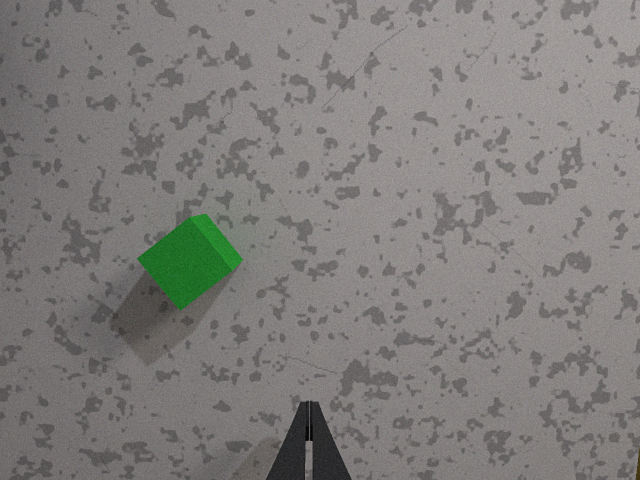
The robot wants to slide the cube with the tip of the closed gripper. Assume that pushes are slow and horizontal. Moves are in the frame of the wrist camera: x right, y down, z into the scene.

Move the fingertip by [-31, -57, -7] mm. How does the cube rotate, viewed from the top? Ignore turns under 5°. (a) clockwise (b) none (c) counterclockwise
c
